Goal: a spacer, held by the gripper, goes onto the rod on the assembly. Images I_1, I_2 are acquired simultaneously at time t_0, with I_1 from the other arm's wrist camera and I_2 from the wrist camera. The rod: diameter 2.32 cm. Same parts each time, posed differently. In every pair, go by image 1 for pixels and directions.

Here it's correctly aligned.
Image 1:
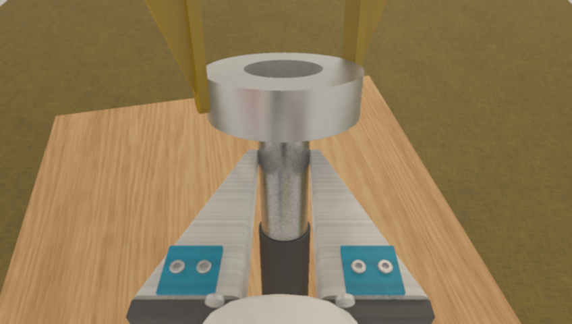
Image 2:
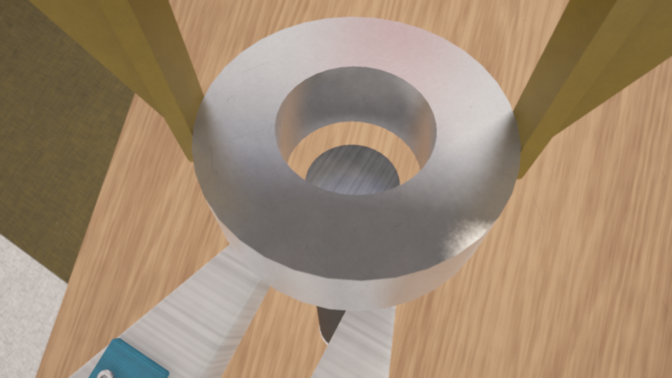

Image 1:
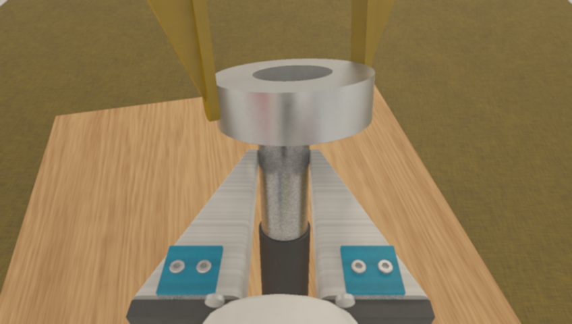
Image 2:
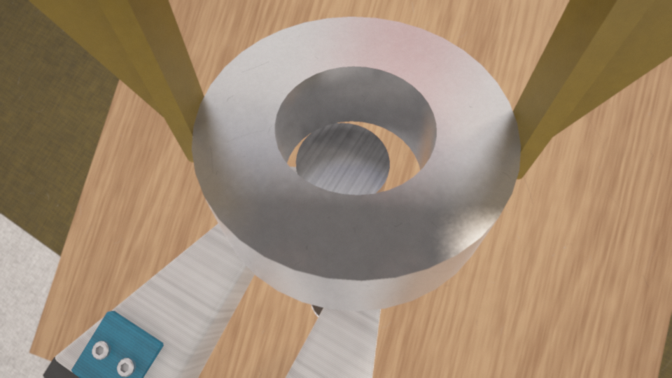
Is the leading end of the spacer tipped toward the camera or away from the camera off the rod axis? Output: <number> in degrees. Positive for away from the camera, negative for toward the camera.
-2
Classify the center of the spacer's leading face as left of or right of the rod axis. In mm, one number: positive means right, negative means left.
4
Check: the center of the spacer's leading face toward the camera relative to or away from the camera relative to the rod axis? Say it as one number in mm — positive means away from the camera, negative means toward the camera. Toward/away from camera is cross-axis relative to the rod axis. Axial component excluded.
-3
